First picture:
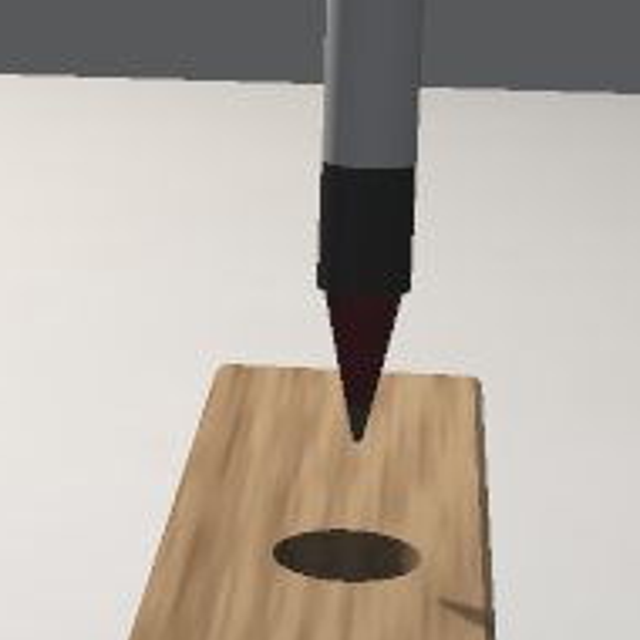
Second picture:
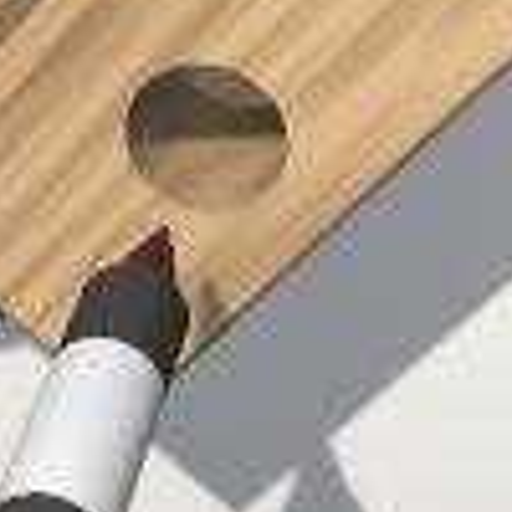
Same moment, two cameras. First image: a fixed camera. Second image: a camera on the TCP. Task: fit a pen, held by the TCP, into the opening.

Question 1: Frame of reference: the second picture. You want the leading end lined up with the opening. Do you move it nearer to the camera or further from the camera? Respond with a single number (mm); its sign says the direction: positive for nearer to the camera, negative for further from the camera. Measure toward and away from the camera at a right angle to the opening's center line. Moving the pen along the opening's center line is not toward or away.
3.1
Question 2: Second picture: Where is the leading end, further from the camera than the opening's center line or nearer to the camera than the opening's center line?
Further
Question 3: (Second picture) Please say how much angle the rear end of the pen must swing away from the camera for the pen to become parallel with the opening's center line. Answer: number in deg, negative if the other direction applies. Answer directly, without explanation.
0
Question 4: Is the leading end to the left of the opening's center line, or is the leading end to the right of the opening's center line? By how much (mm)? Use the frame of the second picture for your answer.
0.6 mm left
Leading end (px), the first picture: [357, 440]
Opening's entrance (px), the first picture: [346, 555]
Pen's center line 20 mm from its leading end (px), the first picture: [366, 214]
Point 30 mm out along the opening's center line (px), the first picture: [360, 224]
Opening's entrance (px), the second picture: [206, 139]
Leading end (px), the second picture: [164, 229]
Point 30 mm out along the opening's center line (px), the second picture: [143, 312]
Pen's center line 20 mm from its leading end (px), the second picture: [117, 355]
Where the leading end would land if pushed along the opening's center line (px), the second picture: [187, 168]
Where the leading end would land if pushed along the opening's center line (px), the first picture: [352, 567]
